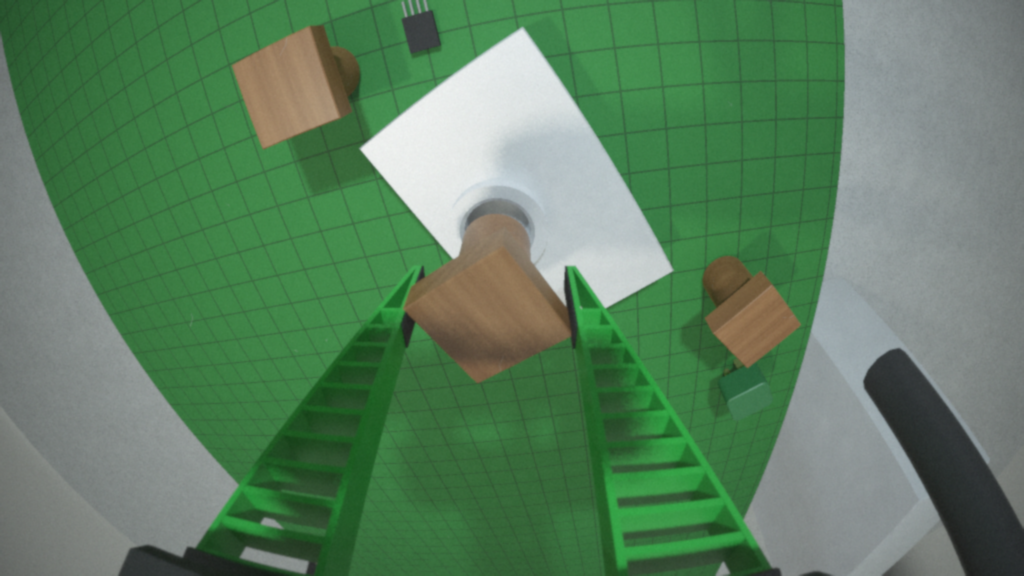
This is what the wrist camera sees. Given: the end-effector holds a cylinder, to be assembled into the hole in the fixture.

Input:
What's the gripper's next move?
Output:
It's lined up and straight, so slide it straight in.
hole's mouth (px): (497, 233)
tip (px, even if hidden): (496, 243)
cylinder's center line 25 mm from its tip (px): (493, 272)
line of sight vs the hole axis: 26 degrees
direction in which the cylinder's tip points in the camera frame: [0.00, -0.54, 0.84]
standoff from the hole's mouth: 9.8 mm
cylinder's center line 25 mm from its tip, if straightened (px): (493, 272)
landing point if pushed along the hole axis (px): (497, 233)
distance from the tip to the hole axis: 0.1 mm
